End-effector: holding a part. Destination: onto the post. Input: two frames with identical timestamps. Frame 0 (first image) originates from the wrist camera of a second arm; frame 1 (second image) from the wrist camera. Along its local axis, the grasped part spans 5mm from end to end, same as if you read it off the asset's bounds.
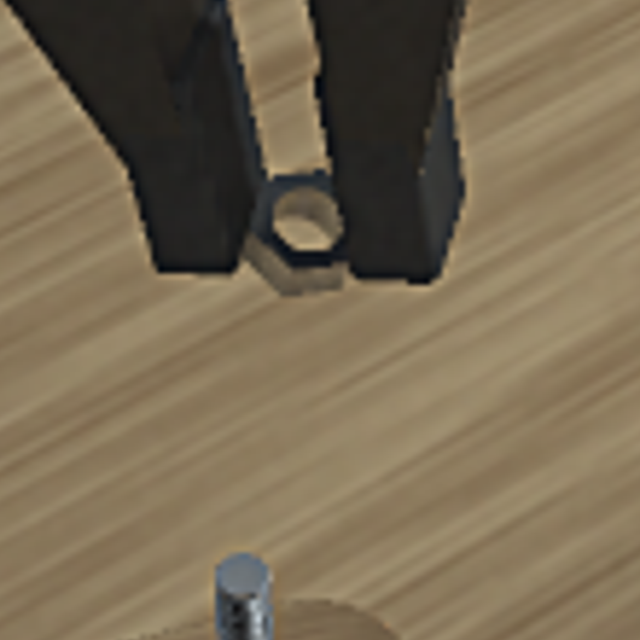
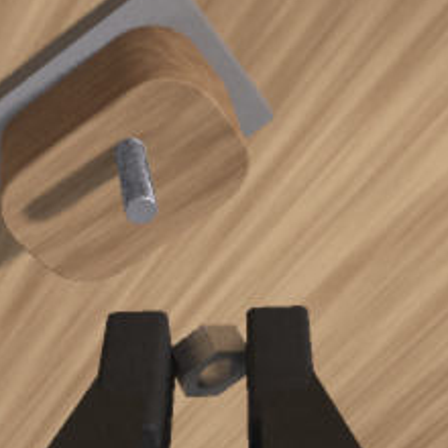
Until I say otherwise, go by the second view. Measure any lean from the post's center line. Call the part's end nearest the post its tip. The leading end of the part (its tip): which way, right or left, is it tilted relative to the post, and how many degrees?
Left, 13°

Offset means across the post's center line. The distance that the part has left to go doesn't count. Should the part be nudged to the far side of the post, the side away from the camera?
Yes

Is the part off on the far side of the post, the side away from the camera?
No

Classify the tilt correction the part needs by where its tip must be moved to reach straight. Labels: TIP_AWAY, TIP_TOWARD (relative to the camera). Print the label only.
TIP_AWAY

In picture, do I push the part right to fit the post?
No
